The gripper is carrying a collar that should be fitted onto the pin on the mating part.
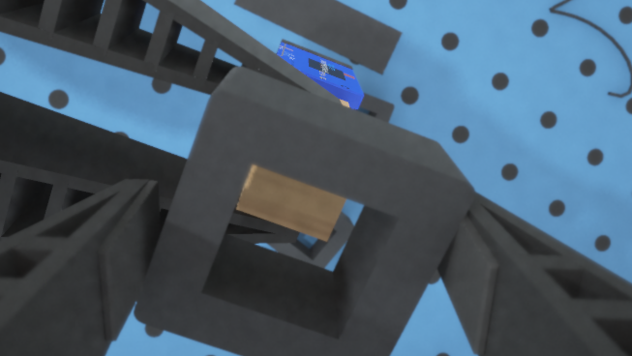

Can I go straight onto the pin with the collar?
No. Move the collar 0.0018 m farther from the camera. Then guide it straight on.
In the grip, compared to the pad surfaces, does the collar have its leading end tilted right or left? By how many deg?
0°
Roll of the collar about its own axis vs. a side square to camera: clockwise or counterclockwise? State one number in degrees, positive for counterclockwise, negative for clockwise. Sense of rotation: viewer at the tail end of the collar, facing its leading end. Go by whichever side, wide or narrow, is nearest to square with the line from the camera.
-20
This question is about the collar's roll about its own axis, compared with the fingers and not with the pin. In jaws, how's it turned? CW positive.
+20°
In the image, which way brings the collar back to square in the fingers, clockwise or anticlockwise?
anticlockwise
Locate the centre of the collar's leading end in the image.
(299, 201)
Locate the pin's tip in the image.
(299, 184)
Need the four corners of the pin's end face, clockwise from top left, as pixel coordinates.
(270, 122), (365, 158), (327, 241), (236, 209)
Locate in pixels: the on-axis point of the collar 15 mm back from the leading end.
(298, 243)
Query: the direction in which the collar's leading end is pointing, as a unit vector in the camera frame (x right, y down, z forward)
[0.01, -0.25, 0.97]
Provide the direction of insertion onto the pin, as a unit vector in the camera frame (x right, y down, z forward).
[0.01, -0.25, 0.97]
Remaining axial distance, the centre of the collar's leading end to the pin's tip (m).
0.0117 m
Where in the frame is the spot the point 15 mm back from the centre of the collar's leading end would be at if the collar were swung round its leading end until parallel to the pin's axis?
(297, 243)
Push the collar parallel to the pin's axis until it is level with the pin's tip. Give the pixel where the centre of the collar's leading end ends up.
(300, 176)
